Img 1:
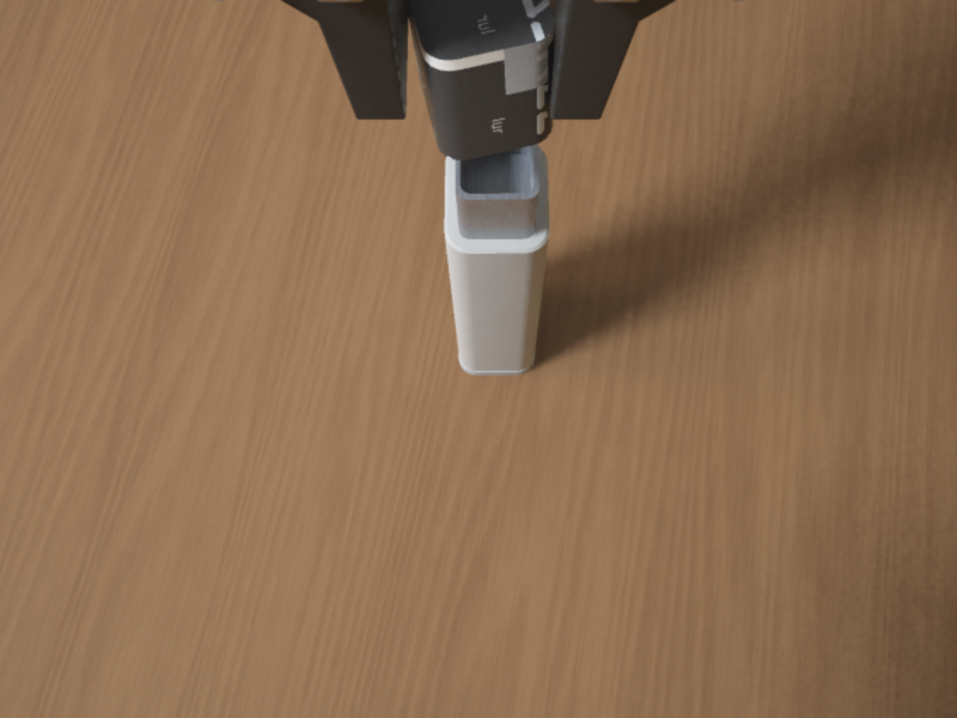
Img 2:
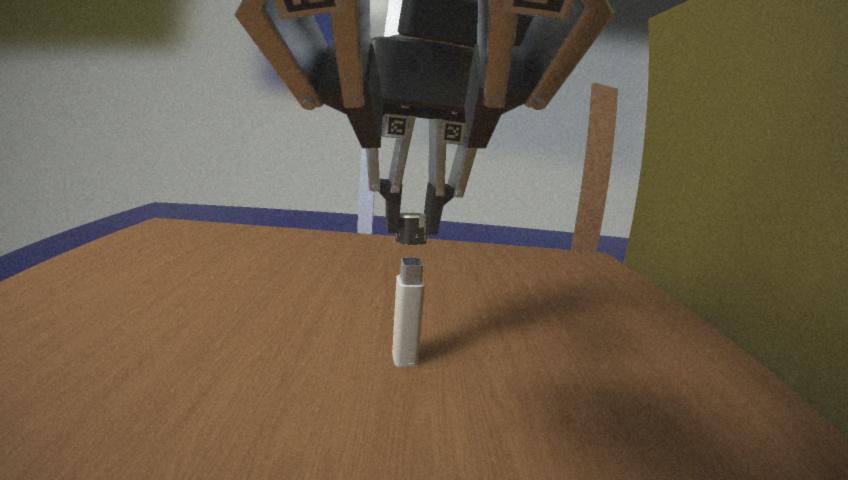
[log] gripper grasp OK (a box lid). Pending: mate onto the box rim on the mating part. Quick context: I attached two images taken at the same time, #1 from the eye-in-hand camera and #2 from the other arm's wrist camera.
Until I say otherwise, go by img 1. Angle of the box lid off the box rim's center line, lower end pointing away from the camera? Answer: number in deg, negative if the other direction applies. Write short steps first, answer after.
If it were straight, the box lid would be seen about 36° from end-on
It's seen about 42° from end-on
Its top leans 42 - 36 = 6° farther from the camera, so its lower end points closer to the camera
=> -6
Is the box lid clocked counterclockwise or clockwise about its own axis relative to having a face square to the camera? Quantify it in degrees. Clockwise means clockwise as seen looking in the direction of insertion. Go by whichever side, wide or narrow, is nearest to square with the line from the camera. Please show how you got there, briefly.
Across its lower end, its midline runs from [427, 111] to [540, 85]
Square to the camera, that would run from [426, 103] to [541, 93]
So it's rolled about 10° counterclockwise
=> 10° counterclockwise
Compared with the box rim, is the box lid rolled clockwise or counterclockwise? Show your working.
Across its lower end, its midline runs from [427, 111] to [540, 85]
Matched to the box rim, that would run from [426, 100] to [541, 96]
So it's rolled about 13° counterclockwise
=> Counterclockwise
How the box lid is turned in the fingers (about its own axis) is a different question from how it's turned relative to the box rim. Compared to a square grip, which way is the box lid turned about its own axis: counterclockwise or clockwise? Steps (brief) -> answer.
Across its lower end, its midline runs from [427, 111] to [540, 85]
Square in the fingers, that would run from [426, 100] to [541, 95]
So it's rolled about 13° counterclockwise
=> Counterclockwise
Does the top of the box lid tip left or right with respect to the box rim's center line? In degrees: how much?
2° left
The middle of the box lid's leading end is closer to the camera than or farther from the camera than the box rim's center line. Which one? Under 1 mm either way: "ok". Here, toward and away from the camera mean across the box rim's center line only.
ok
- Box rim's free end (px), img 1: [496, 151]
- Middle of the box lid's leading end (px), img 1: [484, 98]
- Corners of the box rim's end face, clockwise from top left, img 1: [455, 106], [537, 105], [539, 199], [454, 199]
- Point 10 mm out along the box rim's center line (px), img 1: [496, 120]
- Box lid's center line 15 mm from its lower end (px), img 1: [478, 31]
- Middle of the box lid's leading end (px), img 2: [410, 242]
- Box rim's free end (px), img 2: [412, 261]
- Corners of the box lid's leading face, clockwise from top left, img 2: [393, 240], [416, 239], [428, 244], [405, 245]
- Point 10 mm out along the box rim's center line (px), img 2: [412, 249]
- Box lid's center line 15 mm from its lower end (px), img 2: [411, 223]
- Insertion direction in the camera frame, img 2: [-0.08, 0.96, 0.26]
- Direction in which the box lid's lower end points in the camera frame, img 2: [-0.02, 0.99, 0.17]
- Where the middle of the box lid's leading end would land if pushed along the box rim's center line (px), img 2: [409, 261]
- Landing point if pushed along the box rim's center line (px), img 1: [485, 151]
